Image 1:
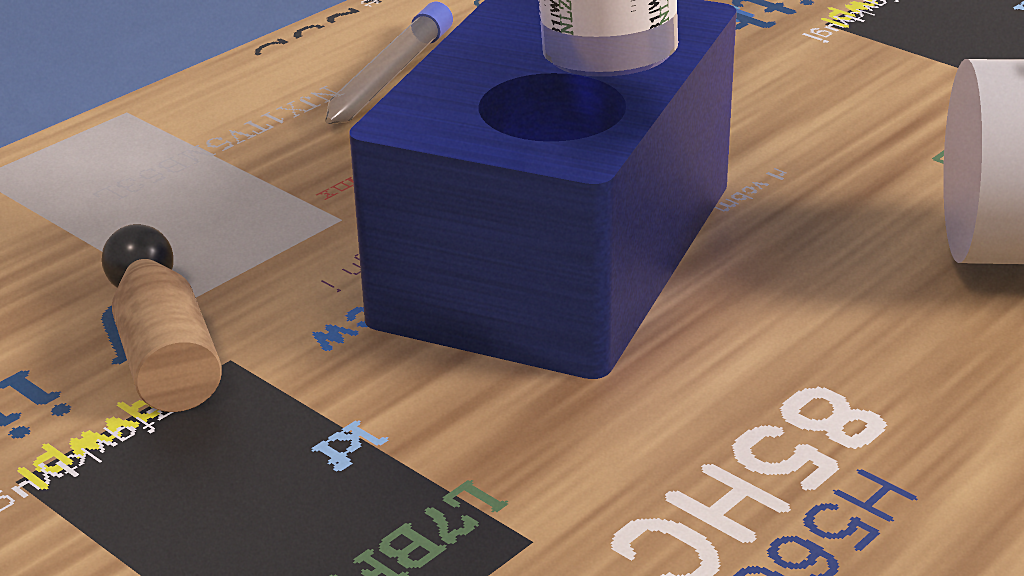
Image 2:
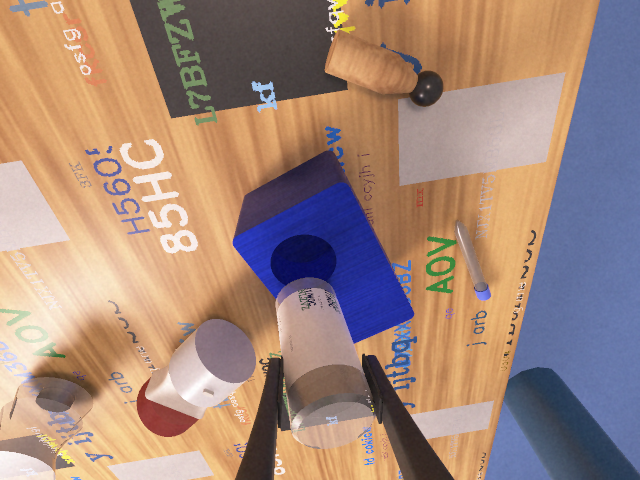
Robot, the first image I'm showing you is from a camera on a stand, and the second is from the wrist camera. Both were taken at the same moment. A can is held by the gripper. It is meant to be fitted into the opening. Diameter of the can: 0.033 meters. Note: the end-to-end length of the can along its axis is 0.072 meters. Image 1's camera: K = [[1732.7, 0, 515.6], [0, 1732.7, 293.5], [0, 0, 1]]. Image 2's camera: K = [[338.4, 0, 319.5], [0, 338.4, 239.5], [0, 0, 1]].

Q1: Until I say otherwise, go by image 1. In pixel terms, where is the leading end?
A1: (610, 54)
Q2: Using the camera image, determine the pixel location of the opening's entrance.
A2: (552, 106)
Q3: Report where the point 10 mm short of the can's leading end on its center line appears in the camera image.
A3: (608, 15)
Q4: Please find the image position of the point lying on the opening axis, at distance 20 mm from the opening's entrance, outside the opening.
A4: (551, 29)
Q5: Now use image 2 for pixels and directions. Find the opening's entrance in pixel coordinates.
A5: (303, 263)
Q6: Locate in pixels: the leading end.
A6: (305, 299)
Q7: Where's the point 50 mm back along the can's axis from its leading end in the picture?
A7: (324, 376)
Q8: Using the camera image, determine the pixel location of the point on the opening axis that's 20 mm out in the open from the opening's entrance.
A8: (305, 286)
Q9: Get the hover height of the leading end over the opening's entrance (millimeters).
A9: 8 mm
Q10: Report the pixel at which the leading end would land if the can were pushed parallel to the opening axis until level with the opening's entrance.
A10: (304, 290)
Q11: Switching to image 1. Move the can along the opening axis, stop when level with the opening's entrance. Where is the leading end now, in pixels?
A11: (610, 82)
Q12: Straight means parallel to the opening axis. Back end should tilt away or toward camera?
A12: toward
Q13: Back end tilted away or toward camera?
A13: away
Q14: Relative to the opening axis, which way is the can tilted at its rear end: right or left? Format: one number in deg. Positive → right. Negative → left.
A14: -3.6
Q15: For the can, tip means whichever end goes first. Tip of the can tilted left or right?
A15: Right
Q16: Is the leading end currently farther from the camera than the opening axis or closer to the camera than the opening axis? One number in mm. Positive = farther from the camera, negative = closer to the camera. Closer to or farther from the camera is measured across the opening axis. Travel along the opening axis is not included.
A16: 13
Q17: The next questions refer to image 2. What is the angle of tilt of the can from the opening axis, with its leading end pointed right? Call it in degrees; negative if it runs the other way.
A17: -5.9
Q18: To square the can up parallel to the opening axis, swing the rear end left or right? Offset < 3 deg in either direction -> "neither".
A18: Left
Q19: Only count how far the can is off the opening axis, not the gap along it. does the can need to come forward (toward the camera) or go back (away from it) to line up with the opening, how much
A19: forward, 19 mm
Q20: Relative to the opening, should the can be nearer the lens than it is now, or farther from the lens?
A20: Nearer
